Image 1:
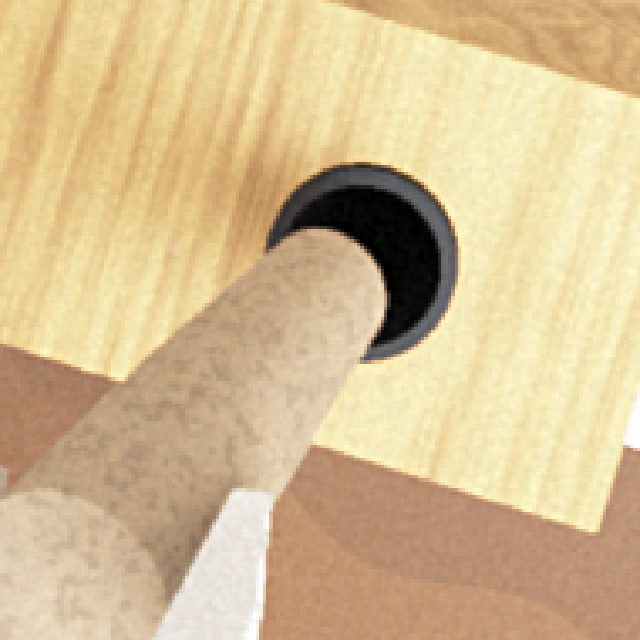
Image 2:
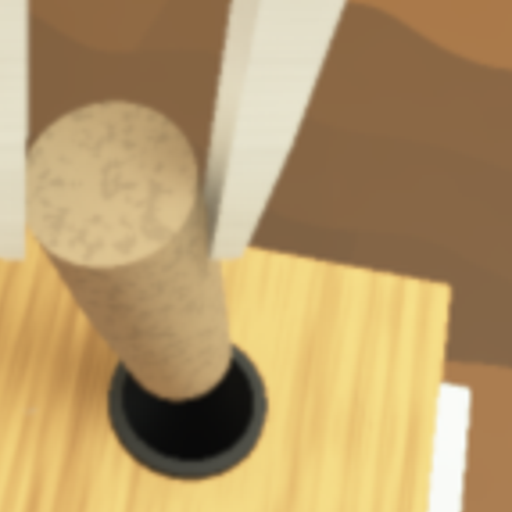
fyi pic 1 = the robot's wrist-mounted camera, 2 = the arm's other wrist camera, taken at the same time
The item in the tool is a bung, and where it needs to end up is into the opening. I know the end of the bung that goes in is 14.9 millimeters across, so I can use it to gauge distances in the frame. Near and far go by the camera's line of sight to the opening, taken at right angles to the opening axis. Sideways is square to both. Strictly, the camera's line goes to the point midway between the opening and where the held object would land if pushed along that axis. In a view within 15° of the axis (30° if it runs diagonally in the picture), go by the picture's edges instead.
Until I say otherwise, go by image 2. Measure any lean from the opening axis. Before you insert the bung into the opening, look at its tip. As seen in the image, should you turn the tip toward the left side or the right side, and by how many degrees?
The left side, 11 degrees
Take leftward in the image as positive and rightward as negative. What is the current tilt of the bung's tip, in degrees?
-11°
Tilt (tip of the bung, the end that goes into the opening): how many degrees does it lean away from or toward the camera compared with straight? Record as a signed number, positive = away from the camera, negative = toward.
10°
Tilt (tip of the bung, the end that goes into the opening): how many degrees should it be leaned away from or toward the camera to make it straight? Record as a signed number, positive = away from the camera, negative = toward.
-10°
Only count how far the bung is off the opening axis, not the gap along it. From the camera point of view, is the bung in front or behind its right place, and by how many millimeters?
Behind, 0.9 mm
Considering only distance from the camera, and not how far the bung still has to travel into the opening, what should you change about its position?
Move it closer to the camera
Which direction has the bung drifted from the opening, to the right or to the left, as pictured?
It has drifted to the left.
